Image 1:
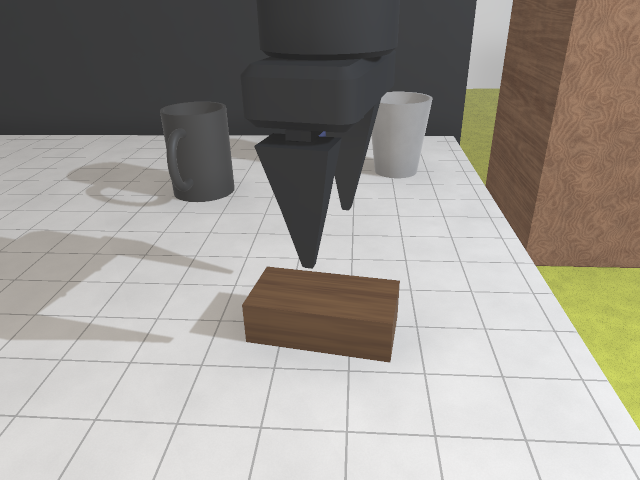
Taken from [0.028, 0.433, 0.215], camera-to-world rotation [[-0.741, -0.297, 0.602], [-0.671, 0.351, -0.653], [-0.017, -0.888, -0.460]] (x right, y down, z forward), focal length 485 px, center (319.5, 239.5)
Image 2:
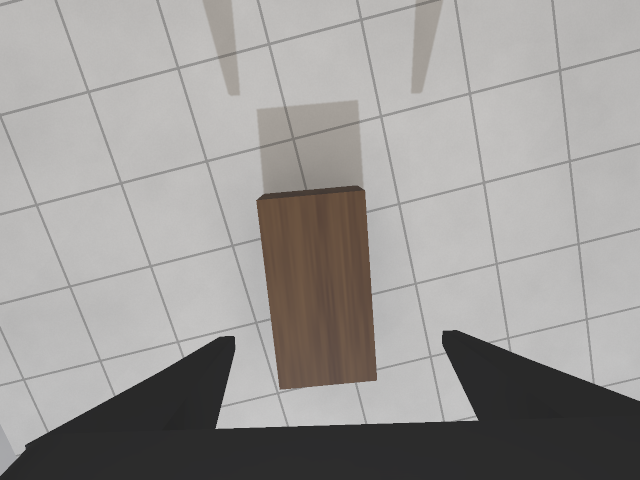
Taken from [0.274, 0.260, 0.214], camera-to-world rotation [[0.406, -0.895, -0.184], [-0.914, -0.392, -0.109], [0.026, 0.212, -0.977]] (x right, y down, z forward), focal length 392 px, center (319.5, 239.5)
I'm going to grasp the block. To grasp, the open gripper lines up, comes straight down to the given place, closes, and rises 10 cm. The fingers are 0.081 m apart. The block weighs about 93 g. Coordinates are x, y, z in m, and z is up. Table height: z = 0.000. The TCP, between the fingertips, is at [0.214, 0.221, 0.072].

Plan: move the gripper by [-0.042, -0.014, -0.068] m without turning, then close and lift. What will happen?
It's held firmly, and lifts cleanly.
